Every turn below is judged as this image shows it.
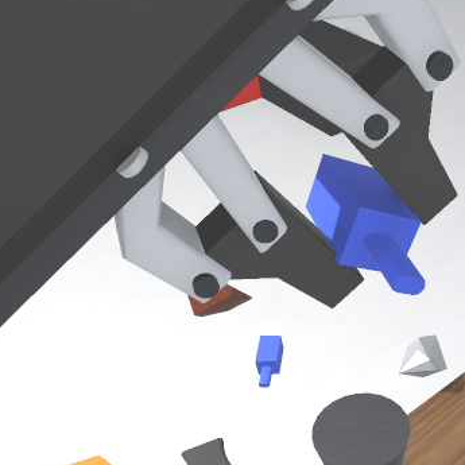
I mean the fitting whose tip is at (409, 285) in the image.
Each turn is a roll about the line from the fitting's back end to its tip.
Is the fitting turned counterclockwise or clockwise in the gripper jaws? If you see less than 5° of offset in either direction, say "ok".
counterclockwise
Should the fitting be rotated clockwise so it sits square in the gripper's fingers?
yes
